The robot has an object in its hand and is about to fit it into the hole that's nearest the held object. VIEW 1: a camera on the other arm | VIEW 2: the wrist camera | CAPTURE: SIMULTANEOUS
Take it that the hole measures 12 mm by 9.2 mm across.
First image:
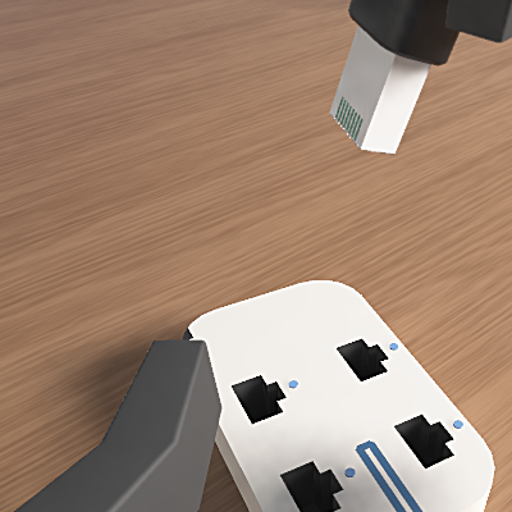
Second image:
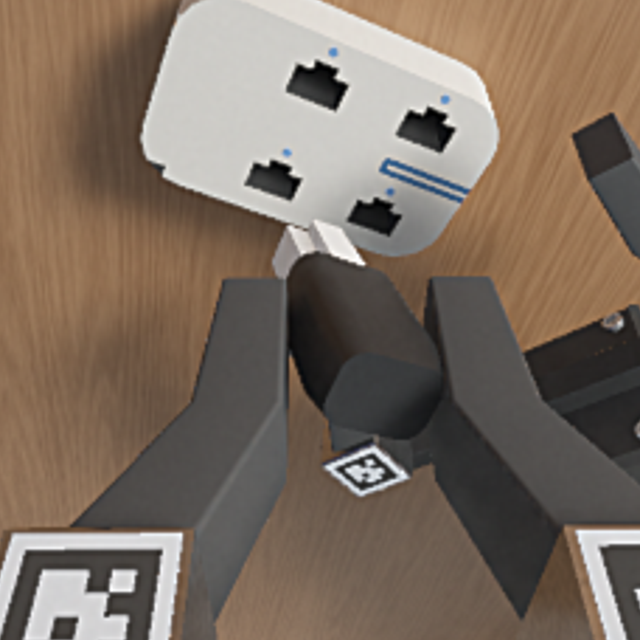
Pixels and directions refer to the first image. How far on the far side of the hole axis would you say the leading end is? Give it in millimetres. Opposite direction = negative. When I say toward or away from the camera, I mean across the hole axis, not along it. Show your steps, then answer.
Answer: The first image: leading end at (361, 134), hole at (361, 359)
The second image: leading end at (312, 253), hole at (317, 87)
Let g be the gap along the axis, d the offset away from the first image's camera, and s the offset to the right in the first image
s ≈ -1.3 mm
In the first image it looks 36.7 mm out along the axis: 0.7 g + 0.71 d = 36.7
In the second image it looks 25.2 mm out along the axis: 0.46 g - 0.71 d - 0.53 s = 25.2
Solving: g = 52.8 mm, d = -0.3 mm
Final answer: -0.3
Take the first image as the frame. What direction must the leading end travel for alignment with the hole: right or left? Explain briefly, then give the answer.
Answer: Leading end at (361, 134), hole at (361, 359)
Gap along the axis ≈ 52.8 mm
Pushed straight in, it lands at (355, 361)
Its miss has a component of 5.9 px left
Scale that way ≈ 4.45 px/mm
Offset = 5.9 / 4.45 = 1.3 mm
Final answer: Right
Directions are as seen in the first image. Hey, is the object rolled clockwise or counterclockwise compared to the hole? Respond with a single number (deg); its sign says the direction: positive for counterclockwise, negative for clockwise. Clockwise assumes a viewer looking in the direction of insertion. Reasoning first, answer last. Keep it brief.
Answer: Across its leading end, its midline runs from (338, 130) to (383, 137)
Matched to the hole, that would run from (338, 131) to (382, 137)
So it's rolled about 2° clockwise
Final answer: -2
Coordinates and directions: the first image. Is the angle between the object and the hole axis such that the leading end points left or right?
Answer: Left
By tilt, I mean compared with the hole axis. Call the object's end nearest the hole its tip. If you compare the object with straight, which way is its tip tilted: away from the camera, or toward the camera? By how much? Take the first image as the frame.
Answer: Toward the camera, 5 degrees
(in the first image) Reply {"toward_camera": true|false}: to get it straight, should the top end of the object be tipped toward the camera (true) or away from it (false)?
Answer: {"toward_camera": true}
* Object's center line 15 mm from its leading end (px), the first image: (396, 39)
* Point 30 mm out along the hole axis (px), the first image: (365, 248)
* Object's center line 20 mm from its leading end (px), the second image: (342, 312)
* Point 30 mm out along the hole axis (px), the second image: (316, 167)
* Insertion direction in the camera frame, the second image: [0.00, -0.70, 0.72]
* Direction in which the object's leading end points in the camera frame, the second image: [-0.21, -0.48, 0.85]
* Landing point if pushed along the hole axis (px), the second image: (313, 93)
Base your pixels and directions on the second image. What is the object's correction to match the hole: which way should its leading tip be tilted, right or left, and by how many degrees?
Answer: Right, 12 degrees
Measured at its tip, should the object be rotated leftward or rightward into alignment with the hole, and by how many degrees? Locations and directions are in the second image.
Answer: Rightward, 12°
